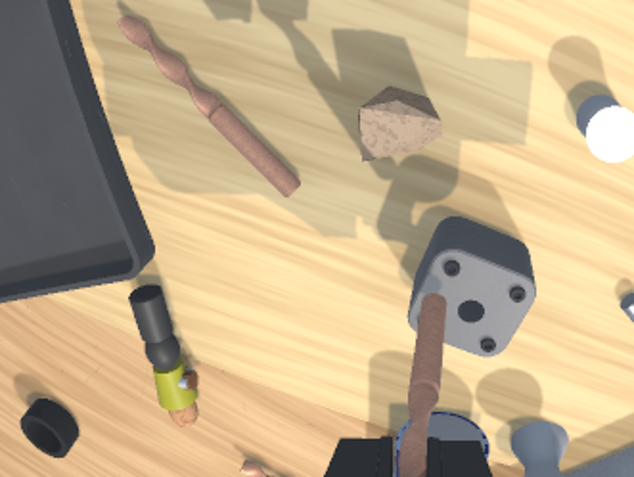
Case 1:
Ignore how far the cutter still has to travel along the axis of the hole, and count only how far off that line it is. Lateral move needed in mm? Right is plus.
10.0 mm
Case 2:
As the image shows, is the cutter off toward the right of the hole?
No
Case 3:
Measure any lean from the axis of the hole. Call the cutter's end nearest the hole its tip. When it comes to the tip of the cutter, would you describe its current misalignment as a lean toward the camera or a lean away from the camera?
Toward
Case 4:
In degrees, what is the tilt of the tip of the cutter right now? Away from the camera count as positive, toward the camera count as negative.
-2°
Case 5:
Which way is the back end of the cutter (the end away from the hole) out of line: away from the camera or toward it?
Away from the camera
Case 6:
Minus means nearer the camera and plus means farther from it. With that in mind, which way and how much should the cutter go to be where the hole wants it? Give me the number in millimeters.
+6.8 mm
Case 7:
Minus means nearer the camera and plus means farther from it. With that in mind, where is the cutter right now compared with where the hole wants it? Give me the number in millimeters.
-6.8 mm
